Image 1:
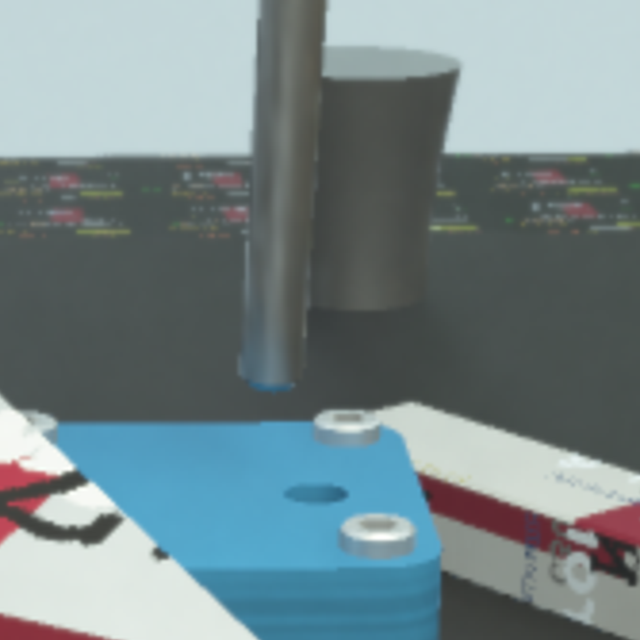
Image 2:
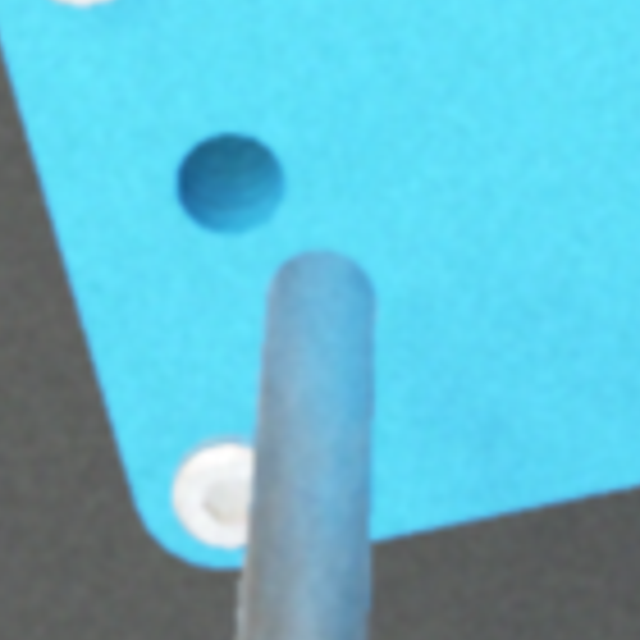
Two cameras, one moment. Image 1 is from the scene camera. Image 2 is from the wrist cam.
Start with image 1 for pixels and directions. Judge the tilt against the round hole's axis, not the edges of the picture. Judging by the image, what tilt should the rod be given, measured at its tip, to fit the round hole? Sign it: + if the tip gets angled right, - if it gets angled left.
3°
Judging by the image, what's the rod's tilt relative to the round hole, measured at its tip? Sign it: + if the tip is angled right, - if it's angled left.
-3°
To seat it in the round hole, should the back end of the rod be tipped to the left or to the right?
left
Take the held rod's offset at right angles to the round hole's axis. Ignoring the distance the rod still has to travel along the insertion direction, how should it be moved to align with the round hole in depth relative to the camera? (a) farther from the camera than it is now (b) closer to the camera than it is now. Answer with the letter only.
b
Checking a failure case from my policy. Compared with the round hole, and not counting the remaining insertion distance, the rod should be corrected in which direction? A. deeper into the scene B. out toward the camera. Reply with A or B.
B
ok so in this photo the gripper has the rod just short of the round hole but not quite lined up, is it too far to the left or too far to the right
too far to the left
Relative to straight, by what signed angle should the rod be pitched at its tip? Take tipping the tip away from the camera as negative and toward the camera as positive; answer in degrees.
+4°
